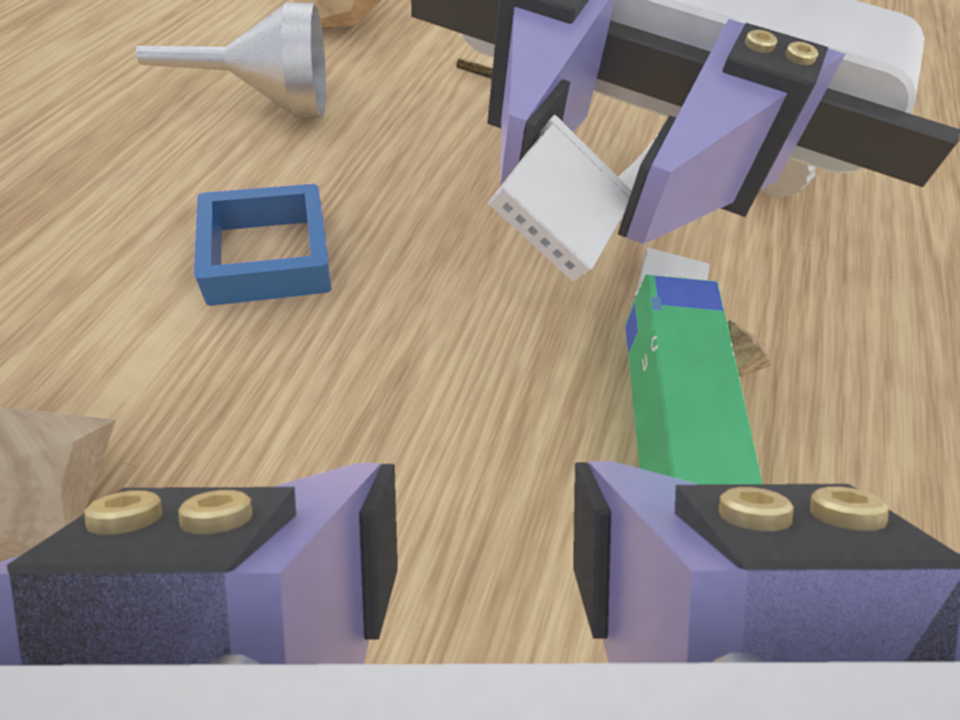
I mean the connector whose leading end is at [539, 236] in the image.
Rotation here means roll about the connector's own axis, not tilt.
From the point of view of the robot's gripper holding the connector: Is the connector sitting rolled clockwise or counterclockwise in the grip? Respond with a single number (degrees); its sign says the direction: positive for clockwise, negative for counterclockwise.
-28.4
